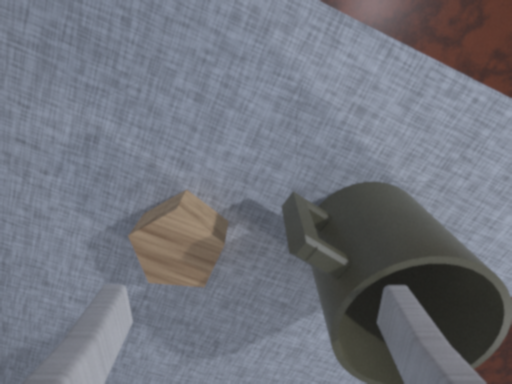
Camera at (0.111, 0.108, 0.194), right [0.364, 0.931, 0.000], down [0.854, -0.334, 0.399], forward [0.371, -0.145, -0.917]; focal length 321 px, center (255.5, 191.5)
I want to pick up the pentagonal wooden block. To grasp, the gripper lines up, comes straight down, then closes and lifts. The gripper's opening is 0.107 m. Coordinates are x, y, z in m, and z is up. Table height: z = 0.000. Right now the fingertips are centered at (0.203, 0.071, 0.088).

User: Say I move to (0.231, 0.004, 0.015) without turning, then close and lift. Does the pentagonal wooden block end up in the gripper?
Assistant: No

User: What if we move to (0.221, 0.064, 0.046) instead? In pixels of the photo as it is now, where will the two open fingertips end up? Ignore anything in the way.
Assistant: (160, 278) and (347, 278)

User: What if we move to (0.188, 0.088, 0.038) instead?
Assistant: (175, 210) and (371, 210)

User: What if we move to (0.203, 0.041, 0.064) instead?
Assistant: (95, 287) and (305, 288)

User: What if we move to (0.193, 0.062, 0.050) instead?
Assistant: (130, 243) and (333, 244)
